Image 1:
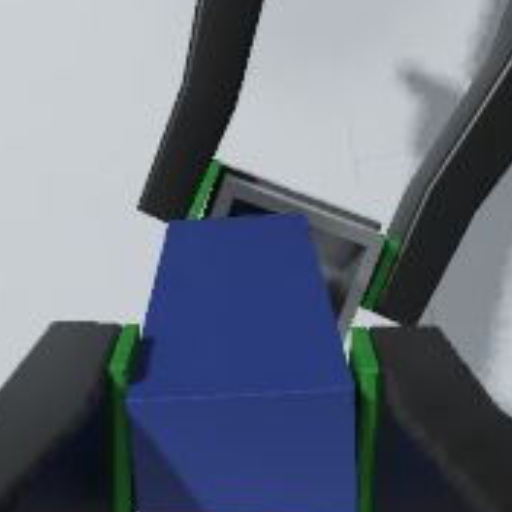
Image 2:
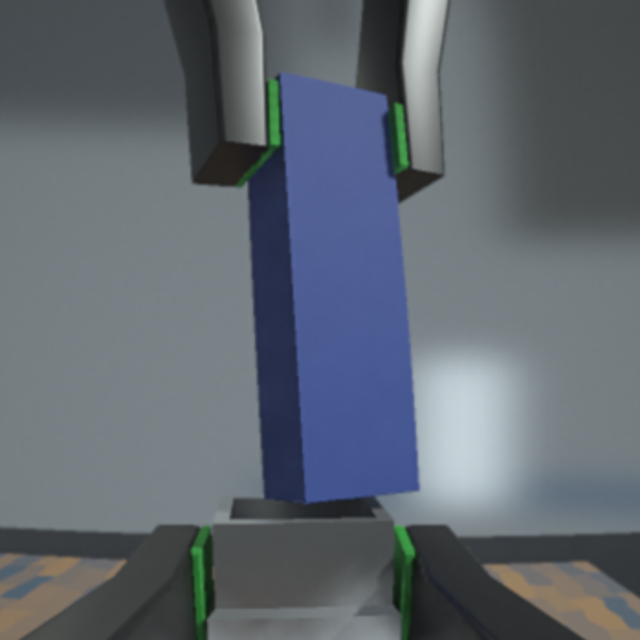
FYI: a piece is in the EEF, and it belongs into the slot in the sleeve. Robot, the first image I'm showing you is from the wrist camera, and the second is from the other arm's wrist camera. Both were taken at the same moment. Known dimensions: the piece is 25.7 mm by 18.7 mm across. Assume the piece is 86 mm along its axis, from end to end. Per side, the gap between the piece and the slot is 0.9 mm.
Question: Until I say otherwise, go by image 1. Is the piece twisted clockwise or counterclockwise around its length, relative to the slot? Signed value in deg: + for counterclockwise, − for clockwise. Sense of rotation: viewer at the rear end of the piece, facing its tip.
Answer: 24.2
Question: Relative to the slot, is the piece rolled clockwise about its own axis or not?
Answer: no
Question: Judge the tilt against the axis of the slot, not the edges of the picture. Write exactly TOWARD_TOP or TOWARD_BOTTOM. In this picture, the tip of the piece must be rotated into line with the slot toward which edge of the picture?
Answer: TOWARD_BOTTOM
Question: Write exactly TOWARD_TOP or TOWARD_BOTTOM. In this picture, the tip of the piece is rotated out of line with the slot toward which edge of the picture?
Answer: TOWARD_TOP
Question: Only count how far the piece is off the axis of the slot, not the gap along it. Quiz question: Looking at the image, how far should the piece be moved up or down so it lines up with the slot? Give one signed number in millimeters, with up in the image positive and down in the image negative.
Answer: -1.8 mm
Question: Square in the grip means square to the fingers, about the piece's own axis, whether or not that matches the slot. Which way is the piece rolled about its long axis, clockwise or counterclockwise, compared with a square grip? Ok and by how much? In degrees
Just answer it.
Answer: counterclockwise, 4.0 degrees
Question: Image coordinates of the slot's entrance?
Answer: (281, 271)
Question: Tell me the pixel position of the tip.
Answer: (239, 263)
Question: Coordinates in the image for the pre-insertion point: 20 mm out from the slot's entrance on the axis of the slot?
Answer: (287, 288)
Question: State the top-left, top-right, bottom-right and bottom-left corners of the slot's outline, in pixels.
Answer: (233, 196), (367, 246), (328, 344), (195, 295)
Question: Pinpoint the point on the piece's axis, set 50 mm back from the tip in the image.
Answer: (242, 357)
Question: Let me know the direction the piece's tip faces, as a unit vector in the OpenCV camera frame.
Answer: [-0.01, -0.17, 0.99]
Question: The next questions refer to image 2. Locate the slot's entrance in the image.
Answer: (300, 507)
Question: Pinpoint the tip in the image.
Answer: (341, 495)
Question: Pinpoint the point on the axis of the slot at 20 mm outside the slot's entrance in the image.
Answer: (299, 407)
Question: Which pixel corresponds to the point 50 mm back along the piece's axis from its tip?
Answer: (325, 253)
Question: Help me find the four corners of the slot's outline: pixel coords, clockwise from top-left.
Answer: (233, 498), (361, 496), (377, 517), (228, 520)
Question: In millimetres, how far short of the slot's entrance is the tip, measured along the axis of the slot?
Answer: 2.0 mm
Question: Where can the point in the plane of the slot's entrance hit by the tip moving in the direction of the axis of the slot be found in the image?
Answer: (340, 505)
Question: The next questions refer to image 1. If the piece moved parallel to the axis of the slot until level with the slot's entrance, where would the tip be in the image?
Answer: (239, 262)
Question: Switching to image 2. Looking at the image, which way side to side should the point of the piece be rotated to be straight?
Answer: Left
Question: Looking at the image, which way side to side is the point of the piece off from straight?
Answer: Right
